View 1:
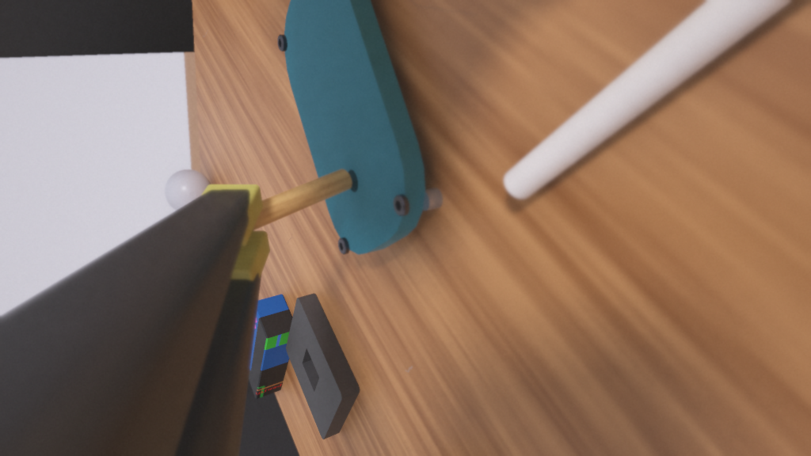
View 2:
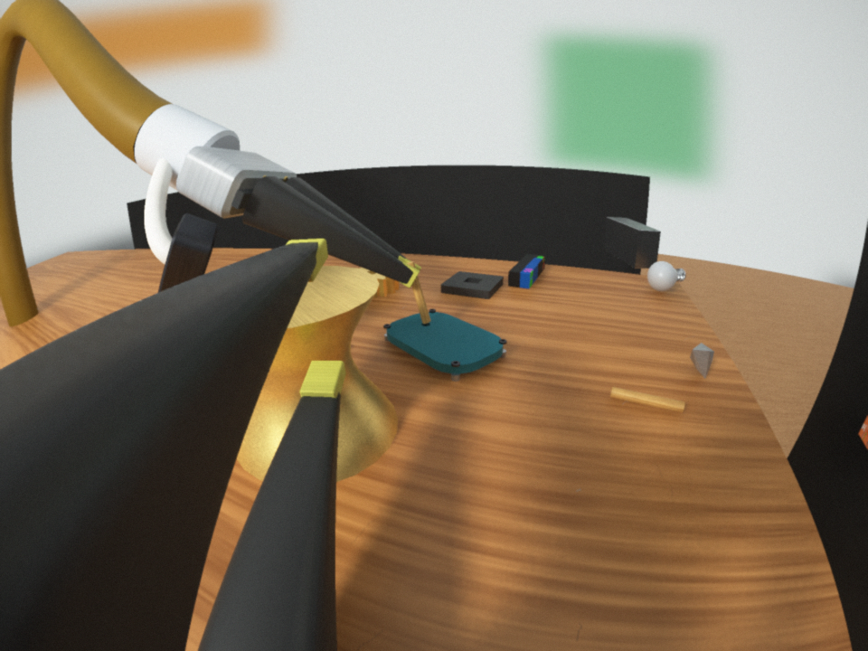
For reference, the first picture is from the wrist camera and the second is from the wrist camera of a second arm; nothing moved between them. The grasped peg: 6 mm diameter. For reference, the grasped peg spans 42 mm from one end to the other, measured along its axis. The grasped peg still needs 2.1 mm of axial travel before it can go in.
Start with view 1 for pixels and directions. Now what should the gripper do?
Swing the grasped peg's rear end 11 deg toward the top of the picture and 10 deg further from the camera, pivoting on its tip. Shift the grasped peg 0.8 mm toward the bottom of the picture. Then slide it straight in.
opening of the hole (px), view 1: [352, 181]
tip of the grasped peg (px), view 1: [344, 179]
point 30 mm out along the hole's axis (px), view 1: [245, 199]
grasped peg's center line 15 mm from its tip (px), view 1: [300, 197]
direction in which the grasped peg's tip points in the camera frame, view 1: [0.70, -0.37, 0.61]
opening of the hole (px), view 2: [425, 324]
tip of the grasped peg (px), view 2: [426, 321]
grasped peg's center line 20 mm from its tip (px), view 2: [418, 294]
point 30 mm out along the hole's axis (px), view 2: [424, 283]
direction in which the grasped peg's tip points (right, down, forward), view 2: [0.26, 0.92, 0.29]
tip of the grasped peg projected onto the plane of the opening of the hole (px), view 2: [426, 324]
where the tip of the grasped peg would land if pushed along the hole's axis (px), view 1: [351, 178]

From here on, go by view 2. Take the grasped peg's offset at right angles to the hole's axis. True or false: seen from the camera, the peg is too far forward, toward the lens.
True

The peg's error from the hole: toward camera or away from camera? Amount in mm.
Toward camera, 0.7 mm.
